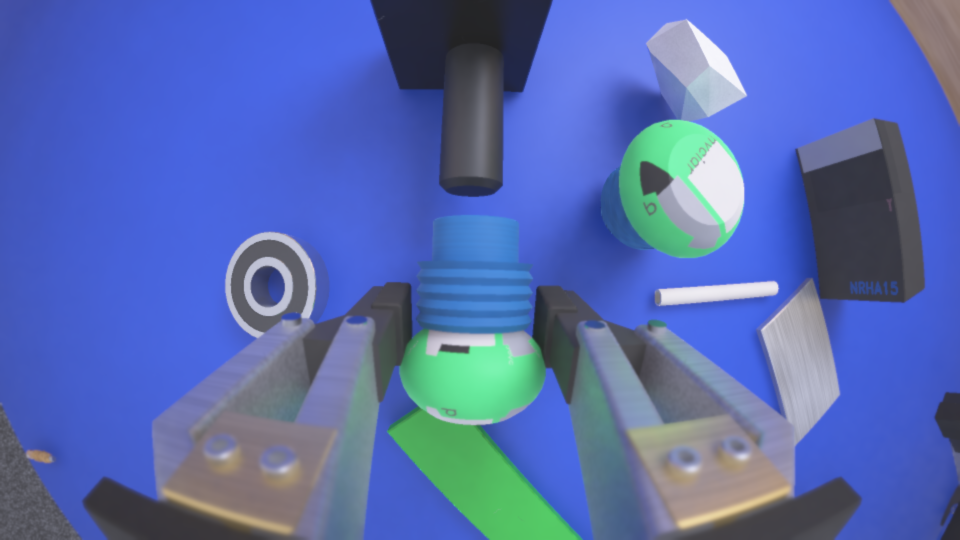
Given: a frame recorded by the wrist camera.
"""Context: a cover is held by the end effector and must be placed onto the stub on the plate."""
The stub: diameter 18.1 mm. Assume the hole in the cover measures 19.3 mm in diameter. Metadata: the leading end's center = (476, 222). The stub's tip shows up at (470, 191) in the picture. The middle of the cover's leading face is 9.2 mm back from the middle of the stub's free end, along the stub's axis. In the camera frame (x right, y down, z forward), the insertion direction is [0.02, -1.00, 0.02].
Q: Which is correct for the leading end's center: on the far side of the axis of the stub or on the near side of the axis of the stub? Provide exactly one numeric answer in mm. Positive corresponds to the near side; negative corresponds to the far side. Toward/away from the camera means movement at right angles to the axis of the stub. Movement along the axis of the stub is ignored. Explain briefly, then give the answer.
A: Leading end at (476, 222), stub at (470, 191)
Gap along the axis ≈ 9.2 mm
Pushed straight on, it lands at (476, 188)
Its miss has a component of 2.8 px to the near side
Scale that way ≈ 0.82 px/mm
Offset = 2.8 / 0.82 = 3.4 mm
Answer: 3.4

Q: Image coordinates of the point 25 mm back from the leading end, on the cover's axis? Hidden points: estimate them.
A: (473, 314)

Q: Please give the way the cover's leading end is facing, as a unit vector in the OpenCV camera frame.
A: [0.02, -1.00, 0.02]

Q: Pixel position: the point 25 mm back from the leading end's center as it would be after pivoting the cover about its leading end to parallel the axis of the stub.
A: (473, 314)
